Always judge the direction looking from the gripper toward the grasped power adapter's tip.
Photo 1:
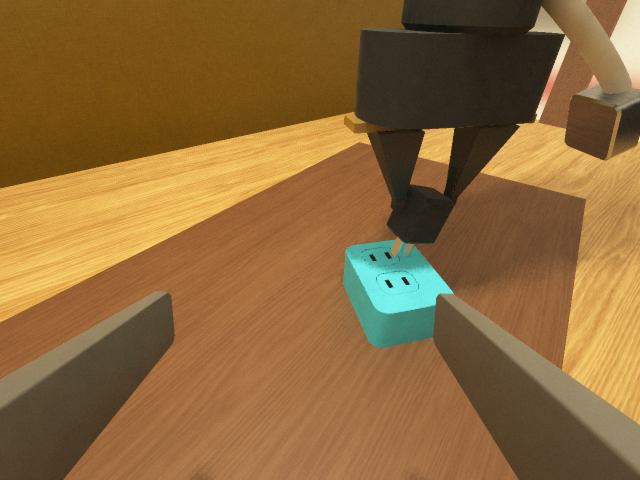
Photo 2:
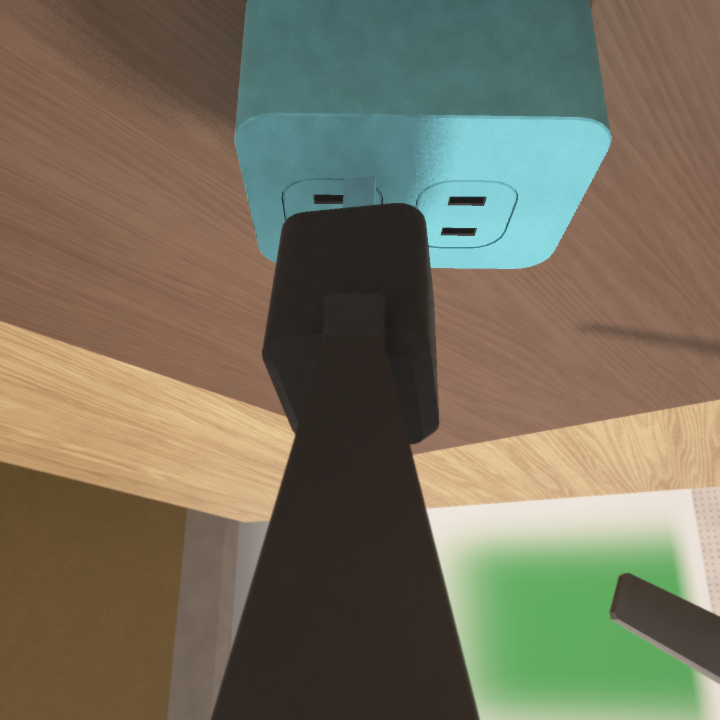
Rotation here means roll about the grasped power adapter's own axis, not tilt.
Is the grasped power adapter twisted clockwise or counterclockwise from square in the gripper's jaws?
counterclockwise

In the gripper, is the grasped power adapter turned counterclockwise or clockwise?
counterclockwise

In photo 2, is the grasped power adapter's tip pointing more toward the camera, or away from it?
away
